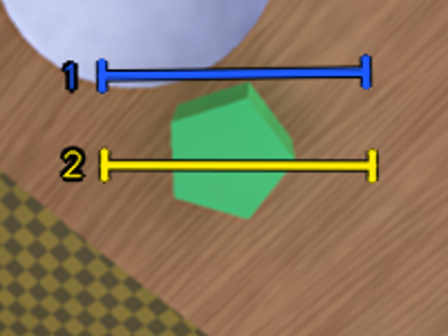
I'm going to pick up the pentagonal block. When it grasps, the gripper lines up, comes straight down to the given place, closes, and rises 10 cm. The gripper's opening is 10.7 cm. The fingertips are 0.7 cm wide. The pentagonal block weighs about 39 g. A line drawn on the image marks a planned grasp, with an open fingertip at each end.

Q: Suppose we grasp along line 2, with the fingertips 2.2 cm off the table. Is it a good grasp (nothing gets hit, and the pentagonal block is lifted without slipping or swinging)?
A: Yes
